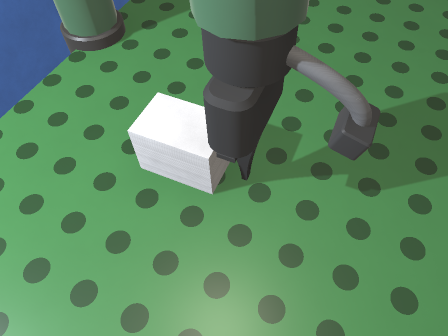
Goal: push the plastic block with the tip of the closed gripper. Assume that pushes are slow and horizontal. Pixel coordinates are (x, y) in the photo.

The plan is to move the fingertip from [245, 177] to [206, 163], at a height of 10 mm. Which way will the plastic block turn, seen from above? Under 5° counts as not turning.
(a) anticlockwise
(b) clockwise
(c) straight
c
